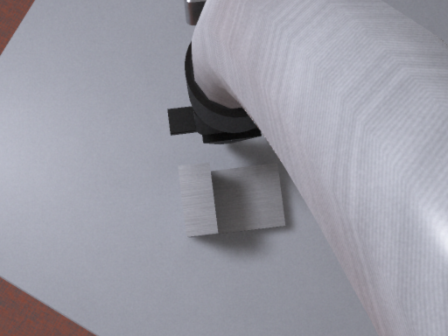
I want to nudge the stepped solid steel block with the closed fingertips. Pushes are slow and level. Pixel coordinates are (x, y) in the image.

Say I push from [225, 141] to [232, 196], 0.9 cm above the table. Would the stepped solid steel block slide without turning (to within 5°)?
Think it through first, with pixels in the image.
In the image, it goes mostly down.
The center of mass is at [216, 201].
The push's line passes right of the center of mass.
Pushing down, right of the center of mass, turns it clockwise.
Answer: No.
